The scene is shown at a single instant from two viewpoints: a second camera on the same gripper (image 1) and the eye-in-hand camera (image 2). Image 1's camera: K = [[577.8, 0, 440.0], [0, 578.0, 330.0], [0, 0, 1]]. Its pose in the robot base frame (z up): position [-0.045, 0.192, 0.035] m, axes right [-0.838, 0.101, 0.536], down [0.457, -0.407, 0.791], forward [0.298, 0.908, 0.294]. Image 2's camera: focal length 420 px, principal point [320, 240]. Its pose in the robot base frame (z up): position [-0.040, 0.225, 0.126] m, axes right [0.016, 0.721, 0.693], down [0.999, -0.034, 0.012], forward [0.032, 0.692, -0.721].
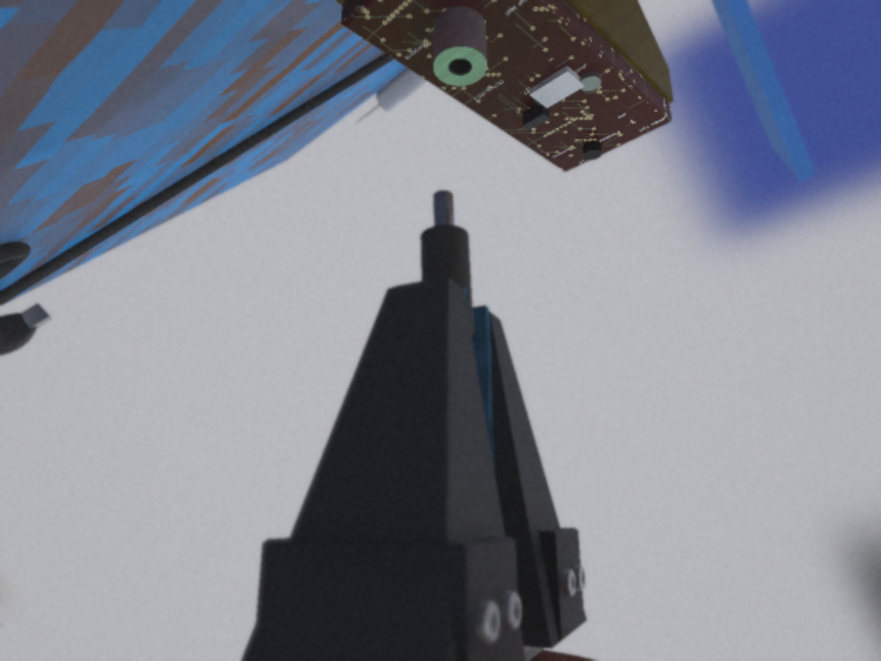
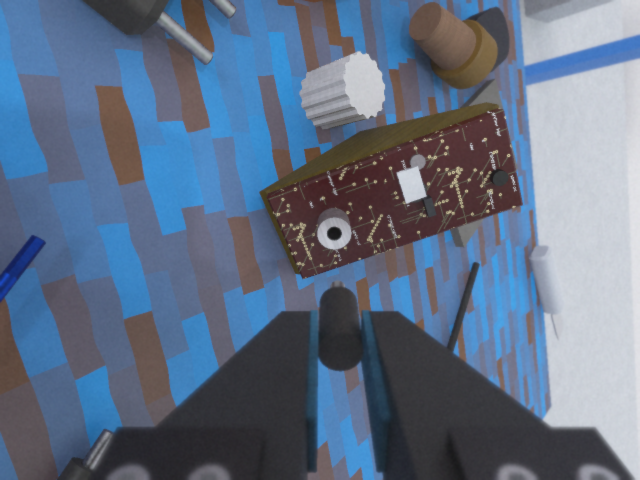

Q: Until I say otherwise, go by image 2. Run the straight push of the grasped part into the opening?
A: No. Tilt the grasped part's back end 3 deg farther from the camera, pivoting on its tip. Shift the grasped part 4 mm closer to the camera. Then guide it straight in.
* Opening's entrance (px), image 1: [460, 67]
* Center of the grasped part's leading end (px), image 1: [442, 195]
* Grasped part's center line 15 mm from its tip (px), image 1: [445, 264]
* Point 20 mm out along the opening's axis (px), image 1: [461, 150]
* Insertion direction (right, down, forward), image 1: [0.00, -0.96, 0.29]
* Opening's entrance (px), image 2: [334, 233]
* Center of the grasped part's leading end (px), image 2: [337, 287]
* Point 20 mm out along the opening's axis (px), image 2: [336, 259]
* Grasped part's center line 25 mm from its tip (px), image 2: [339, 339]
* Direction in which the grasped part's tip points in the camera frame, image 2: [0.02, -0.34, 0.94]
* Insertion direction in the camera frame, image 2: [0.00, -0.38, 0.93]
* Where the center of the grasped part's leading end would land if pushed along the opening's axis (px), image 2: [334, 245]
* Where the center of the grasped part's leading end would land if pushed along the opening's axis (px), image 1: [442, 73]
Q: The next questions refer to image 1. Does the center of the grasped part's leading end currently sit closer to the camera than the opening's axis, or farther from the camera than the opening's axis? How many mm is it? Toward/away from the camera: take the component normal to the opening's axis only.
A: Farther, 2 mm
